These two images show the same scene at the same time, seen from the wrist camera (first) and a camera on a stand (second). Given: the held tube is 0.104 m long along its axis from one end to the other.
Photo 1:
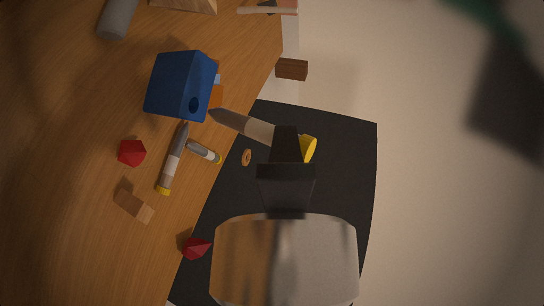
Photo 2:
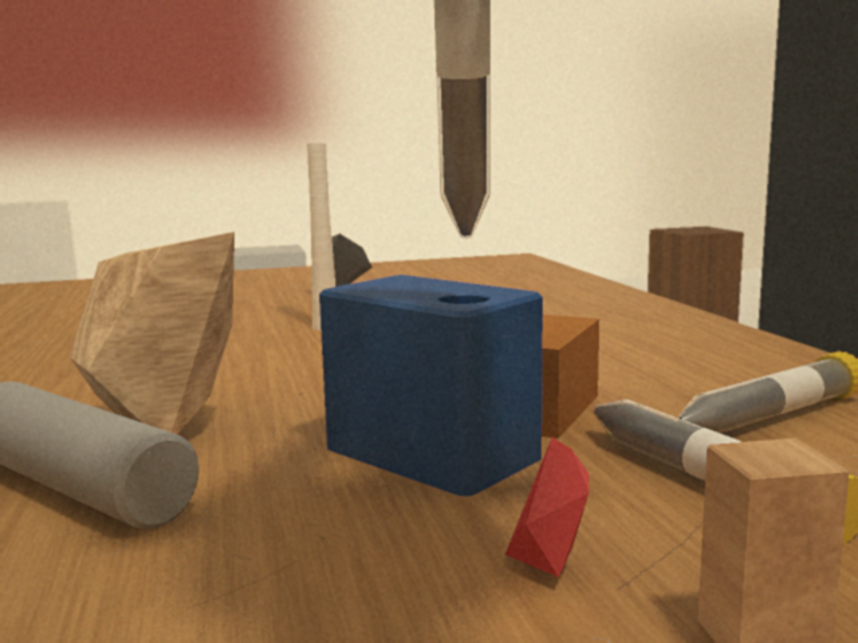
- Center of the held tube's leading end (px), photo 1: (208, 110)
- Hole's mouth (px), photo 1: (194, 105)
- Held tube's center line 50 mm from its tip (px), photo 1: (249, 126)
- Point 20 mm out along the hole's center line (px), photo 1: (209, 107)
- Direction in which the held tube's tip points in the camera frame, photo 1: [-0.83, -0.37, 0.41]
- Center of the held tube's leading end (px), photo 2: (466, 236)
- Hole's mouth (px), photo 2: (464, 298)
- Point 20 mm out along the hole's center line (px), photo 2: (463, 239)
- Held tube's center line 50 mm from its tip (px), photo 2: (463, 79)
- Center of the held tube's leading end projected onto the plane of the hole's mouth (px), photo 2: (466, 301)
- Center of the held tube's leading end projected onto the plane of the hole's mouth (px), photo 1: (191, 108)

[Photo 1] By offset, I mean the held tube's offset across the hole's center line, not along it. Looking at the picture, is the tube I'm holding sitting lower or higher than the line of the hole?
lower

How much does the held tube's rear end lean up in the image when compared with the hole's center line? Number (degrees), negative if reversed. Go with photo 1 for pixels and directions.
-8

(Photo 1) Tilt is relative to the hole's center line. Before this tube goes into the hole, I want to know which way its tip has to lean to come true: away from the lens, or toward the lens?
Toward the lens

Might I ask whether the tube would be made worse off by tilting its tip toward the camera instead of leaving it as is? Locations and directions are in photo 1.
No

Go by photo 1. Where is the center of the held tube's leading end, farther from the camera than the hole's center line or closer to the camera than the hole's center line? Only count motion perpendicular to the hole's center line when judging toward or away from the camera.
Closer
